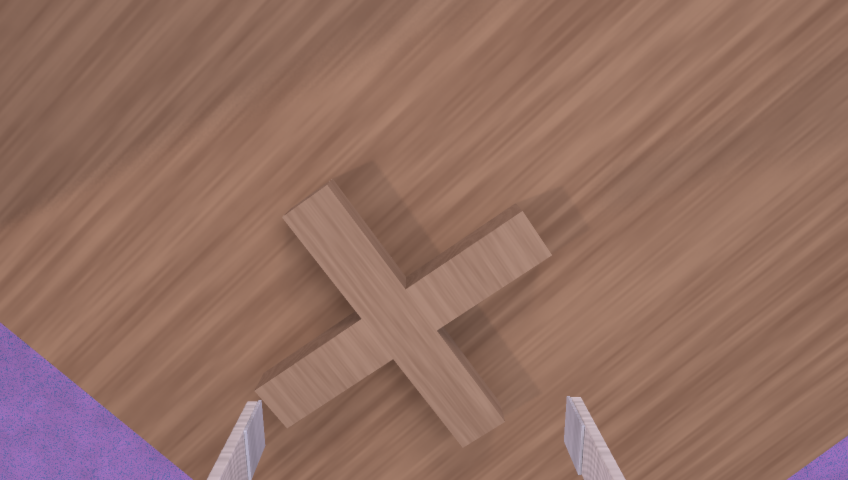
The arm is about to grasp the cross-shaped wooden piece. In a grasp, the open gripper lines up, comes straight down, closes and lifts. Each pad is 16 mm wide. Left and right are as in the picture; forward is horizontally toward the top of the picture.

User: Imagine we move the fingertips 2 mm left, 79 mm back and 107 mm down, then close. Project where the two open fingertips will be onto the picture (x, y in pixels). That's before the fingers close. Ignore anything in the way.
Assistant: [320, 442] and [499, 439]

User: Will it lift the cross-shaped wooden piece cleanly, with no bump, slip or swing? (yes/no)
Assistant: no

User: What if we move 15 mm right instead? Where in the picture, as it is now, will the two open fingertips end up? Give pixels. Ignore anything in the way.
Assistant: [312, 422] and [613, 418]

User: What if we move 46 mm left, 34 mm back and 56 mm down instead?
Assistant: [191, 421] and [416, 417]
